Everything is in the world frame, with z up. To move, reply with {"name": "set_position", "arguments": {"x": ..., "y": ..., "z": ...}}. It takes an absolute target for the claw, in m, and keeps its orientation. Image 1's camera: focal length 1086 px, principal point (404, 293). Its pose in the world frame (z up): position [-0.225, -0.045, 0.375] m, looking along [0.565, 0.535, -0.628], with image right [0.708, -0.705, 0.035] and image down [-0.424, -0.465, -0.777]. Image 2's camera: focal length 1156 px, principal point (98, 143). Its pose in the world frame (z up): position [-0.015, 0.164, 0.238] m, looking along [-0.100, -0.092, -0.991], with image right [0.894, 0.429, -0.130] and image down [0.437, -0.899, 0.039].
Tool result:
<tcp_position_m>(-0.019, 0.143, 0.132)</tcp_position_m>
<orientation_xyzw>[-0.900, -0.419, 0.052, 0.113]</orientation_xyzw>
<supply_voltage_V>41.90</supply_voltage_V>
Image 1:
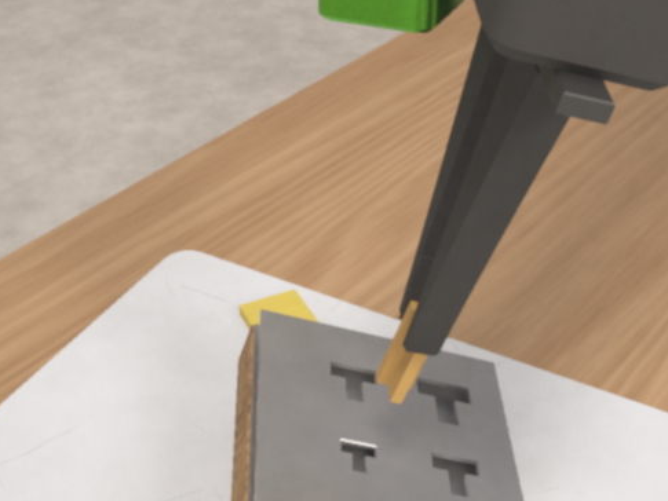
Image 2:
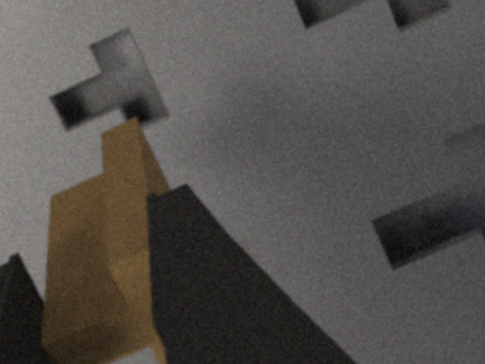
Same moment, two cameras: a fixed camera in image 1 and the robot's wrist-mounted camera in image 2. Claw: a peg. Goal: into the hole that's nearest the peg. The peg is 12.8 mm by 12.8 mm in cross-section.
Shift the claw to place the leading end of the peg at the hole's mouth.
{"name": "set_position", "arguments": {"x": -0.028, "y": 0.151, "z": 0.099}}
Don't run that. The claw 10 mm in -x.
{"name": "set_position", "arguments": {"x": -0.029, "y": 0.143, "z": 0.132}}
